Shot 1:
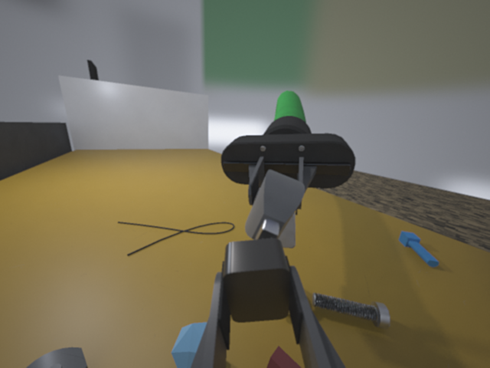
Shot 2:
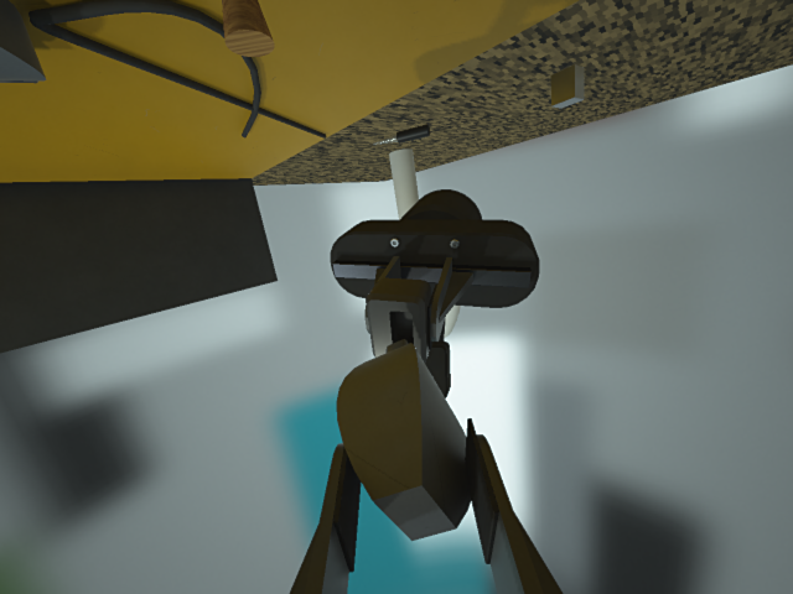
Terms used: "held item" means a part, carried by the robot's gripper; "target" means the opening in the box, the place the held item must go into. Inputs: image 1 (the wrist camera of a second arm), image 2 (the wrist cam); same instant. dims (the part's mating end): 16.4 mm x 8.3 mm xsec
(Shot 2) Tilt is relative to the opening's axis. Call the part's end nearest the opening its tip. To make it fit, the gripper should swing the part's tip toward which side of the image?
Right
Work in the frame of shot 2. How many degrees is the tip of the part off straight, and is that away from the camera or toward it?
7°, away from the camera
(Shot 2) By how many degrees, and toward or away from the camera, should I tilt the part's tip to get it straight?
7 degrees, toward the camera.
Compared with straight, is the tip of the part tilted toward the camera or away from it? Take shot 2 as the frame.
The tip is tilted 7° away from the camera.
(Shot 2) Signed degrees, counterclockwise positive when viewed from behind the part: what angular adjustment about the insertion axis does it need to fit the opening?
-23
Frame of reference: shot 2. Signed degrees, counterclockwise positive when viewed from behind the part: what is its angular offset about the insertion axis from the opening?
+23
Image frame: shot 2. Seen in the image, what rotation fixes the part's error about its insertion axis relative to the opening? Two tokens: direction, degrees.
clockwise 23
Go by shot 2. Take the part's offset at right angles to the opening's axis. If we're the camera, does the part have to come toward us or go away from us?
toward us
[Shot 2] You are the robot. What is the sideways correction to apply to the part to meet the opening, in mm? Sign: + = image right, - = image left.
-5 mm
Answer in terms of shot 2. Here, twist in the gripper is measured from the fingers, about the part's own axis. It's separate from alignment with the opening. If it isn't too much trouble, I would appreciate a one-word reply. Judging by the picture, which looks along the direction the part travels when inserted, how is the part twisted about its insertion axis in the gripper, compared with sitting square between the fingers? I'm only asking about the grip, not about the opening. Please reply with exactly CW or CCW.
CCW
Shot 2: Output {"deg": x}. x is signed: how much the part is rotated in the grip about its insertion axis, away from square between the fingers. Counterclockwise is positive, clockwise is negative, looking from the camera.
{"deg": 23}
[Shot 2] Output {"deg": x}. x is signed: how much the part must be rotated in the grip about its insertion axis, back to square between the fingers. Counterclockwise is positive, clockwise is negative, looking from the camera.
{"deg": -23}
